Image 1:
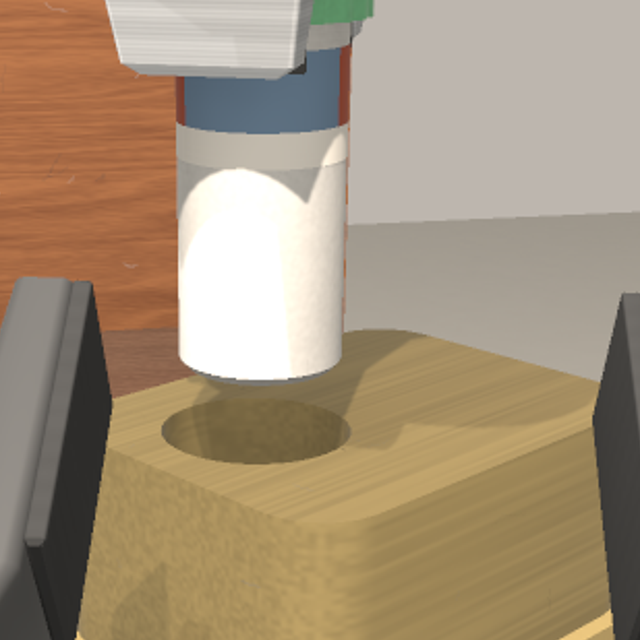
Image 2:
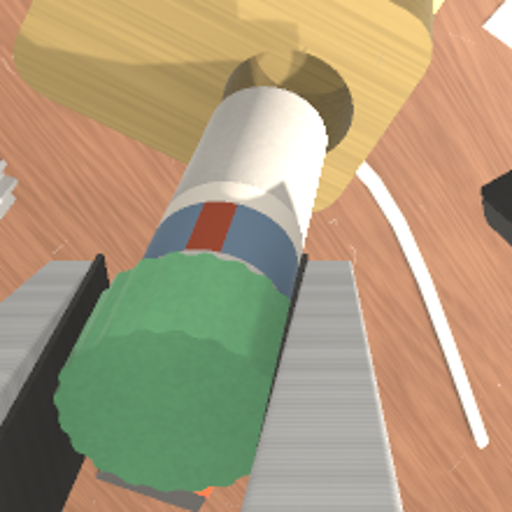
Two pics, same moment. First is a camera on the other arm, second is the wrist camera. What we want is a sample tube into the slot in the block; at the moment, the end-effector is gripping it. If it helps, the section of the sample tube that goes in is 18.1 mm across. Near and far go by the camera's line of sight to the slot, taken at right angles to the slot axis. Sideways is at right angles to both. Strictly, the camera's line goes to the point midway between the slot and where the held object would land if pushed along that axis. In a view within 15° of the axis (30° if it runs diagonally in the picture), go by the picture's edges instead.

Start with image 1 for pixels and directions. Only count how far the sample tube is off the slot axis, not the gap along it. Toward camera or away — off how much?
1.4 mm away from the camera.
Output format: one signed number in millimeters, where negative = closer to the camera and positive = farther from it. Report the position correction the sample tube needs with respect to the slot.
-1.4
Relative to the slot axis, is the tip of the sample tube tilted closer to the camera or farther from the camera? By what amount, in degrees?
0°
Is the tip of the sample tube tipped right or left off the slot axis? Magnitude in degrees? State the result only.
0°
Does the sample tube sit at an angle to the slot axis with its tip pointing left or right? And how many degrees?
0°
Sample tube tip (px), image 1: (260, 361)
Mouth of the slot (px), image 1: (255, 429)
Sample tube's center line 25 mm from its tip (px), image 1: (262, 137)
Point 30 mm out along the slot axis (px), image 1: (257, 163)
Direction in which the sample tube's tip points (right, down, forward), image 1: [0.00, 0.94, 0.35]
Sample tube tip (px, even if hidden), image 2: (269, 133)
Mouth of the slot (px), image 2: (288, 107)
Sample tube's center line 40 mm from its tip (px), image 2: (192, 350)
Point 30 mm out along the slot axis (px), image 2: (243, 236)
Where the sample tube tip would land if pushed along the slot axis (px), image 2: (278, 106)
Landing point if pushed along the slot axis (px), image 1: (259, 424)
